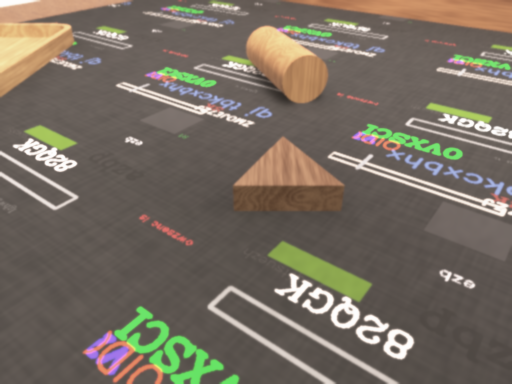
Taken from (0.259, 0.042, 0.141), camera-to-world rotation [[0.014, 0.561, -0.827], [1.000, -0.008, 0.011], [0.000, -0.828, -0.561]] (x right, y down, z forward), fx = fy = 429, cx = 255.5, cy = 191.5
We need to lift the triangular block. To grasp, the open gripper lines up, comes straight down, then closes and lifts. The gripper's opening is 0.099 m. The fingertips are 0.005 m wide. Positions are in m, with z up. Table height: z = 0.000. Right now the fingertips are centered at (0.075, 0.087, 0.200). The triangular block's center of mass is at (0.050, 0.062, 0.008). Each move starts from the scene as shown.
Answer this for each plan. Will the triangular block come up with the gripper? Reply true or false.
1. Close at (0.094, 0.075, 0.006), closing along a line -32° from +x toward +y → false
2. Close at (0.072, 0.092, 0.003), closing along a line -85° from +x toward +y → false
